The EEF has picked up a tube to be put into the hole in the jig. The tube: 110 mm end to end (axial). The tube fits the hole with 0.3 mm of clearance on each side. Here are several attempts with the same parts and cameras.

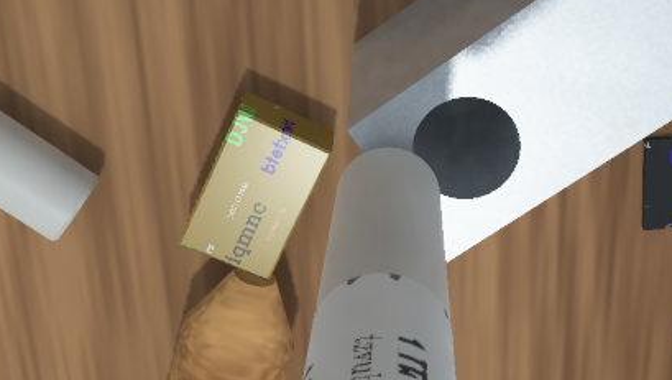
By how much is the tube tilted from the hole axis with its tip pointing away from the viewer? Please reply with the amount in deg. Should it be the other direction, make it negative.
2
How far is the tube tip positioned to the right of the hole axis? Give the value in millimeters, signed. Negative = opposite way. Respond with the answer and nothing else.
-15.2
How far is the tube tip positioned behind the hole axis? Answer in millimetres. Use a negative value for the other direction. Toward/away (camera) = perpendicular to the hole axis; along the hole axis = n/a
6.9
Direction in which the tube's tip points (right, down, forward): [0.03, -0.39, 0.92]
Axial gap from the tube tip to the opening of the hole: 0.5 mm

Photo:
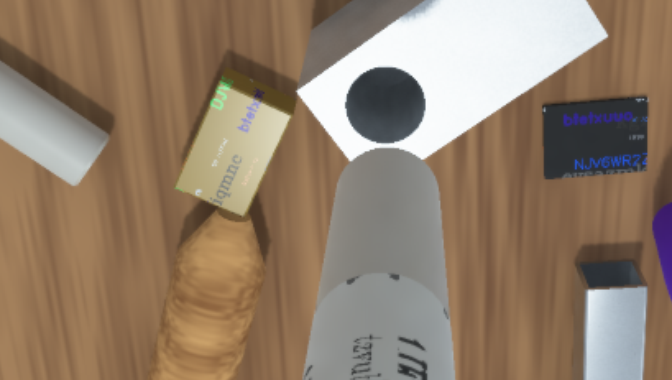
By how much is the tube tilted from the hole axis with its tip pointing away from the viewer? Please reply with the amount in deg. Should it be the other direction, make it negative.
2
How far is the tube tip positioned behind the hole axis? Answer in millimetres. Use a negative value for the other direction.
-4.2
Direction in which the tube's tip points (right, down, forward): [0.02, -0.40, 0.92]
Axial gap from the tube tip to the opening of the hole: 67.4 mm
